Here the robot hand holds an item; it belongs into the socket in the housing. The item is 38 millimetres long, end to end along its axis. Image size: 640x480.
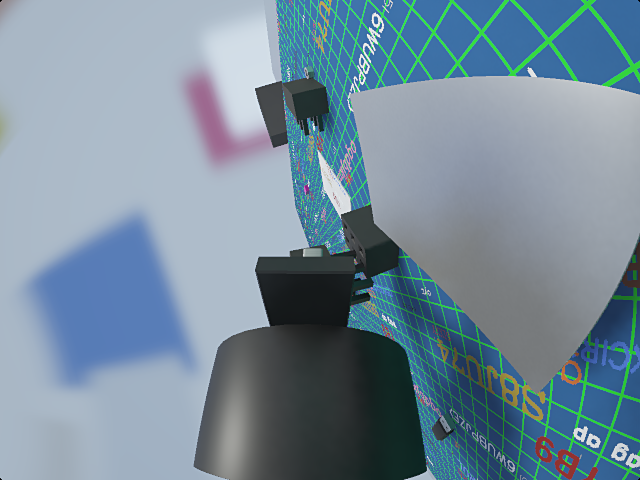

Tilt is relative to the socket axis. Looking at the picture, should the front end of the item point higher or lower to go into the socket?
higher

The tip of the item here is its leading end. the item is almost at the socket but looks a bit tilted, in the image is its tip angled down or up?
its tip is angled down.

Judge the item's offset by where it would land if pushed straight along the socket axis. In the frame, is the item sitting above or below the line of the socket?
Below

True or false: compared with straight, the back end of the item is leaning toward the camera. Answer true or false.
true

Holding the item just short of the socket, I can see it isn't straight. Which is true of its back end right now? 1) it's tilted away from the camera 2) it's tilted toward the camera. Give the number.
2
